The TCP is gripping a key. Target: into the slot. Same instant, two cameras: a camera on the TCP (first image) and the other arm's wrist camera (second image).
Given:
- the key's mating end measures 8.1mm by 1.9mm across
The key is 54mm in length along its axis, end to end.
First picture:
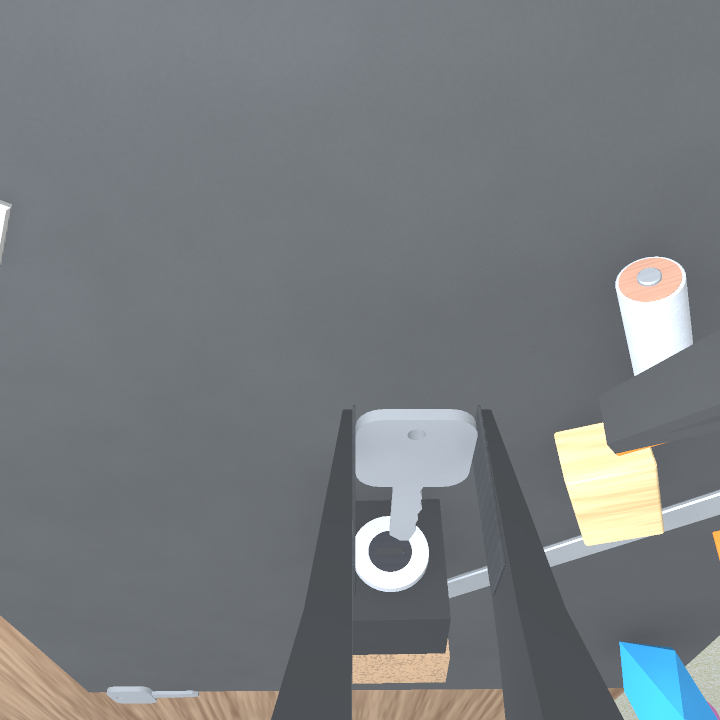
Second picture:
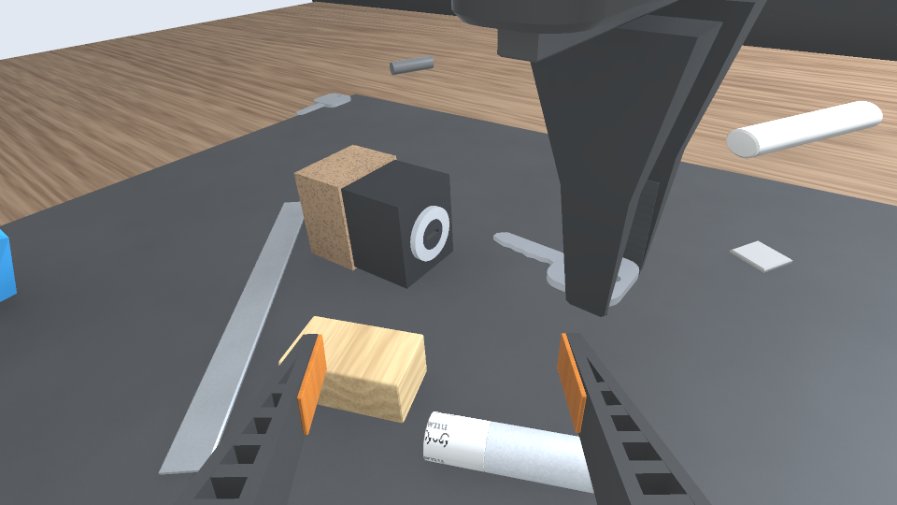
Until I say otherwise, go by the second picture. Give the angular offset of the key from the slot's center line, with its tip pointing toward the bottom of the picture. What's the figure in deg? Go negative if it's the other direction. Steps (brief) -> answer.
Tip at [495, 236]
50 mm back along its center line: [616, 282]
If it were straight, that would be at [619, 276]
The difference has a component of 7.0 px toward the bottom of the picture
At about 2.92 px/mm, that's 7.0 / 2.92 = 2.4 mm
Its rear end leans asin(2.4 / 50) = 3° that way, so its tip points toward the top of the picture
Answer: -3
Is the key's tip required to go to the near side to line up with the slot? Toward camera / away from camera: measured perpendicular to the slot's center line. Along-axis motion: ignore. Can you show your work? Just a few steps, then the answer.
The second picture: tip at [495, 236], slot at [432, 234]
The first picture: tip at [404, 537], slot at [390, 550]
Let g be the gap along the axis, d the offset away from the second picture's camera, and s the offset downward in the second picture
s ≈ -7.4 mm
In the second picture it looks 23.3 mm out along the axis: 0.84 g + 0.54 d + 0.01 s = 23.3
In the first picture it looks 3.9 mm across the axis (right is positive): -0.8 d + 0.6 s = 3.9
Solving: g = 34.5 mm, d = -10.4 mm
Answer: No
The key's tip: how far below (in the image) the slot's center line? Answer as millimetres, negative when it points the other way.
-7.4
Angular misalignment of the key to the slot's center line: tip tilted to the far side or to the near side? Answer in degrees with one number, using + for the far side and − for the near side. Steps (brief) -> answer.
If it were straight, the key would be seen about 64° from end-on
It's seen about 62° from end-on
Its rear end leans 64 - 62 = 2° to the near side, so its tip points to the far side
Answer: 2
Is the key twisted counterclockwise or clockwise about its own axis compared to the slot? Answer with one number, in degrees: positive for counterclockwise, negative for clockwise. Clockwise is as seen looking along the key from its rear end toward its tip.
0
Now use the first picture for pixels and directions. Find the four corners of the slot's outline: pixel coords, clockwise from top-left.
[377, 548], [402, 547], [403, 553], [377, 554]
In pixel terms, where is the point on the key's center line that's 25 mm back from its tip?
[409, 488]
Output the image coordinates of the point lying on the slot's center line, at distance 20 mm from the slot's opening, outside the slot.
[389, 521]
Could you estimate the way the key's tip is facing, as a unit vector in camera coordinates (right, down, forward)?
[0.00, 0.67, 0.74]
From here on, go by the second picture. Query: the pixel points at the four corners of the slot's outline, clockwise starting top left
[426, 236], [438, 228], [438, 232], [427, 240]
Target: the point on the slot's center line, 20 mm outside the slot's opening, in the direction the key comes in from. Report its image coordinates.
[470, 247]
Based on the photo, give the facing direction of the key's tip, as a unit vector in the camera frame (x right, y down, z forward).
[-0.78, -0.33, 0.53]
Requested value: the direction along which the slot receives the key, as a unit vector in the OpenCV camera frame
[-0.81, -0.29, 0.51]
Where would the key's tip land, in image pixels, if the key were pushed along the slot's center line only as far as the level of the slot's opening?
[425, 213]
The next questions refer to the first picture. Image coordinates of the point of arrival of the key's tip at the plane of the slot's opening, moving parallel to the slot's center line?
[403, 587]
